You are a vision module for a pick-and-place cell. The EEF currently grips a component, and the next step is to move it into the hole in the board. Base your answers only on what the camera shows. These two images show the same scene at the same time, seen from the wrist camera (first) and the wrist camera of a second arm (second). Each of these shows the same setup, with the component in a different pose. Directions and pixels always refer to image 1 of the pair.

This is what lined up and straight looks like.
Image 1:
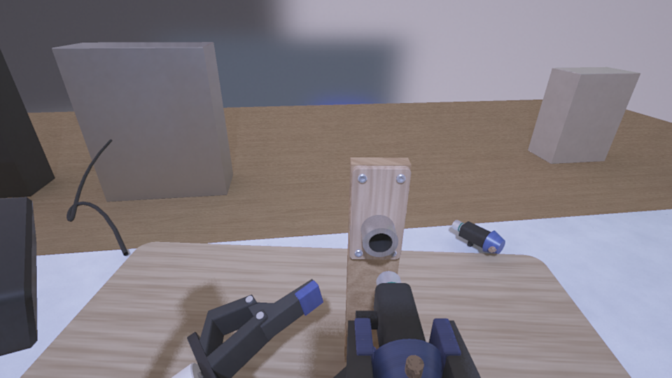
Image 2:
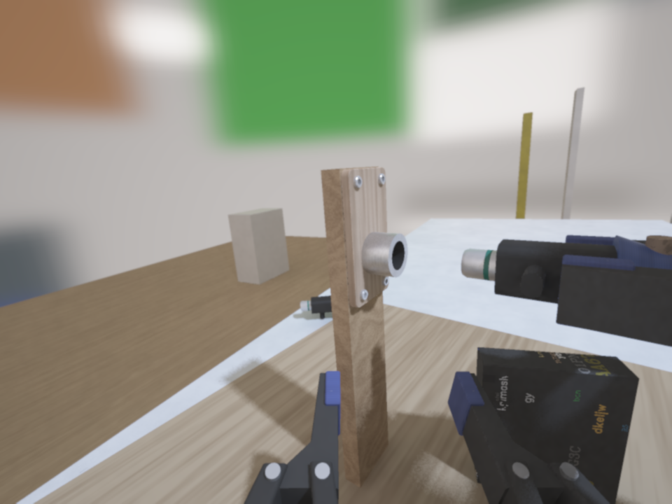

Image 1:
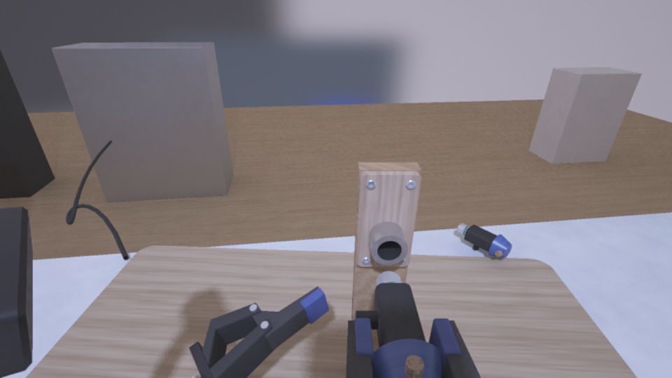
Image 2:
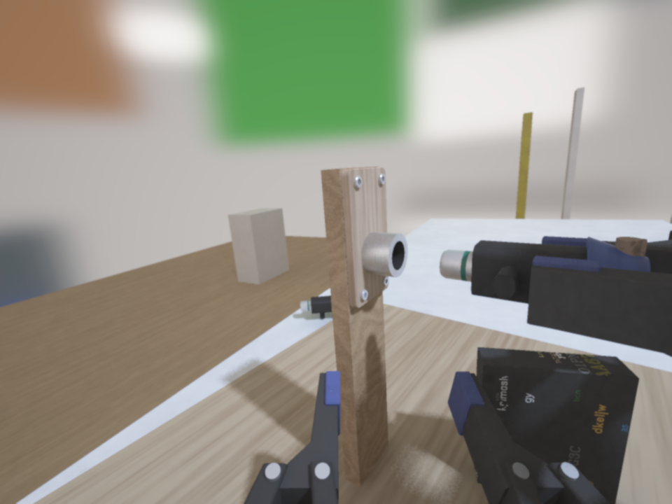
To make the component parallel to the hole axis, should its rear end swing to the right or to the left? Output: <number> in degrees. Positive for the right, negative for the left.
0
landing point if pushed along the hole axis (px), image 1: [382, 250]
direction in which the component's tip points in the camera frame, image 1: [-0.01, -0.47, 0.88]
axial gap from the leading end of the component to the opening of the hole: 22 mm

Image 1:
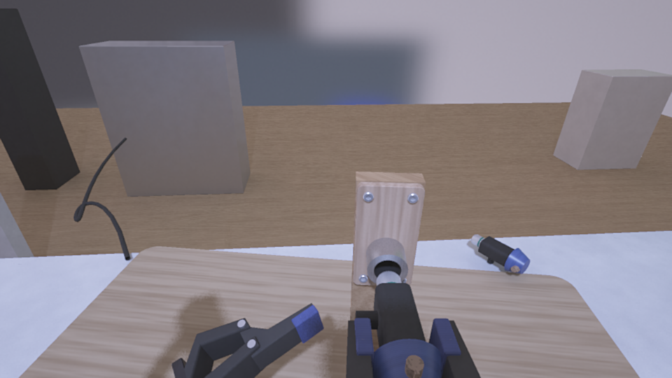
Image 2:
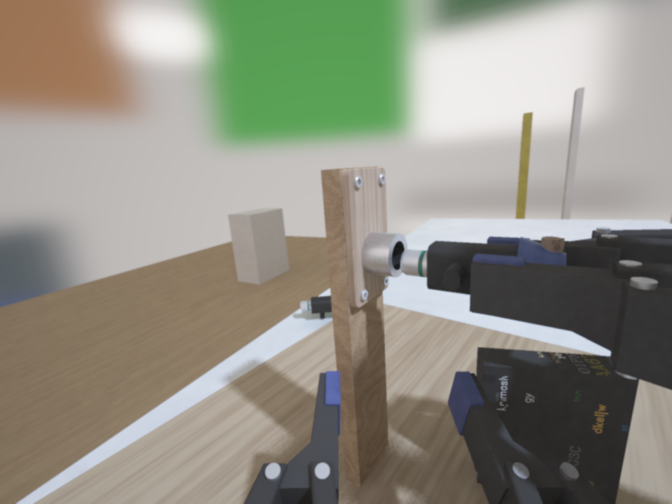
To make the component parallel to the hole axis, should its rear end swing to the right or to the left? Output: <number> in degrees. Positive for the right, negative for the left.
-3
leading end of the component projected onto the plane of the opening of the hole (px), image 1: [387, 275]
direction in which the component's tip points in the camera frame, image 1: [-0.01, -0.47, 0.88]
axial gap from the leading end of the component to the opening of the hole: 3 mm

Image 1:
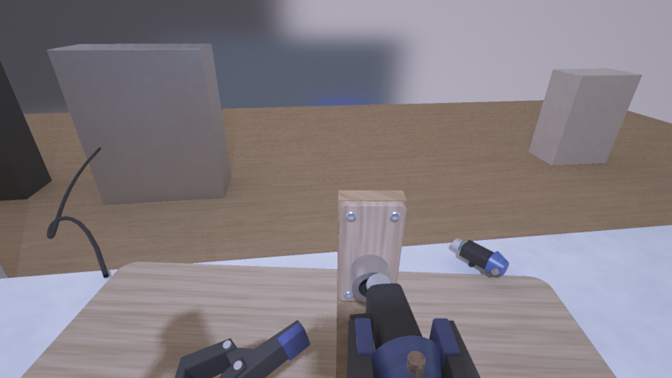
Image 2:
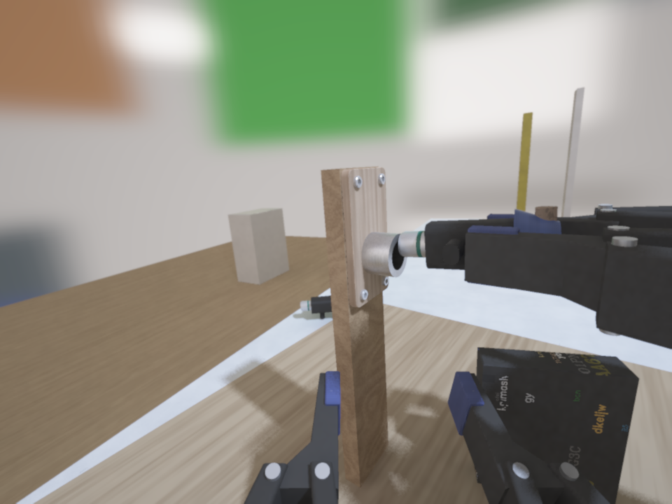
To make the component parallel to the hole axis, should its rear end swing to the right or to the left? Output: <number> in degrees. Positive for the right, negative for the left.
-6
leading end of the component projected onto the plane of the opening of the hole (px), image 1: [377, 280]
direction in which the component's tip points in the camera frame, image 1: [-0.11, -0.42, 0.90]
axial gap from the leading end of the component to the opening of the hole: 1 mm
